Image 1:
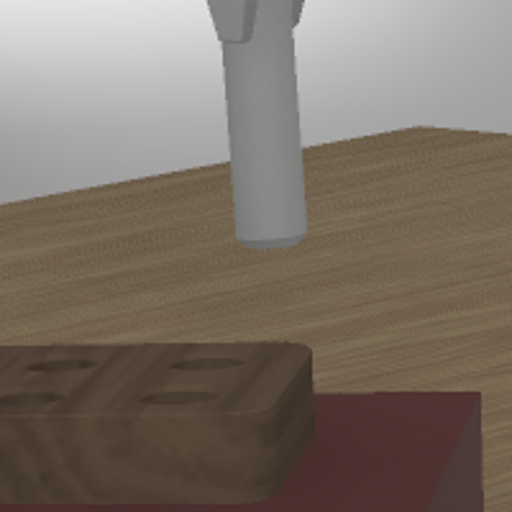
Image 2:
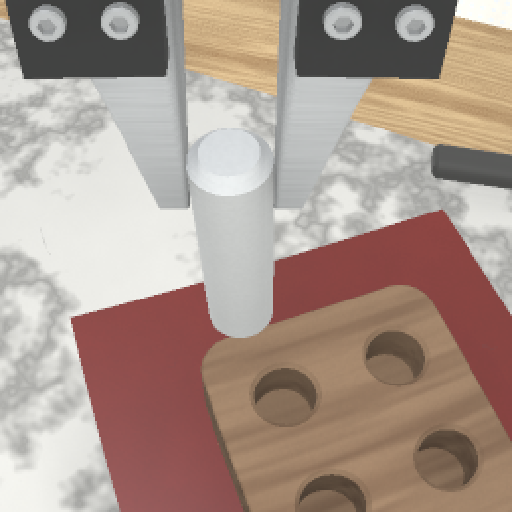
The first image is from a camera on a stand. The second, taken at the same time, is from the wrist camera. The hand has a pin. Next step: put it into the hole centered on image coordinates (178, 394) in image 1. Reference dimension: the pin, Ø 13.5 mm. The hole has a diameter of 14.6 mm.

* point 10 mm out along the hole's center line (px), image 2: [404, 334]
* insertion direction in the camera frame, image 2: [0.02, 0.67, 0.74]
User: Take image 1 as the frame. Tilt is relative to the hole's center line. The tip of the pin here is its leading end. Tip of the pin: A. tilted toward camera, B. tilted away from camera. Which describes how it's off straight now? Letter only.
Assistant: A
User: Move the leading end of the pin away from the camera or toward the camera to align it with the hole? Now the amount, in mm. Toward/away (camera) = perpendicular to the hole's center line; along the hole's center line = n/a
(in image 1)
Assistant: toward, 32.2 mm
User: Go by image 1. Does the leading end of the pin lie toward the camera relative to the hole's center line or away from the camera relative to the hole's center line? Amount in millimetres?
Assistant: away, 32.2 mm
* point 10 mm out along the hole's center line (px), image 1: [176, 340]
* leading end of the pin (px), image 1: [272, 245]
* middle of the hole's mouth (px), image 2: [396, 354]
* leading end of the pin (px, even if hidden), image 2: [241, 313]
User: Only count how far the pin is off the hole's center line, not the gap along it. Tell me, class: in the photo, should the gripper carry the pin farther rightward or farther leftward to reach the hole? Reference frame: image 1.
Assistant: It should carry it farther leftward.
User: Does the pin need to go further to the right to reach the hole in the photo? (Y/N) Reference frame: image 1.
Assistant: N
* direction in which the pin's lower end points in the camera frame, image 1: [0.10, 0.97, 0.22]
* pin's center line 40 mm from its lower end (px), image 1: [257, 33]
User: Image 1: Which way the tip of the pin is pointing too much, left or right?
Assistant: It points too much to the right.
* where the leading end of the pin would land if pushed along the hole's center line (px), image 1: [277, 352]
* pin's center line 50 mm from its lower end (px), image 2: [229, 161]
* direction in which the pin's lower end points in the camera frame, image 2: [0.05, 0.63, 0.77]
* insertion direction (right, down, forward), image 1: [0.07, 0.96, 0.27]
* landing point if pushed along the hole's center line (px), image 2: [241, 357]
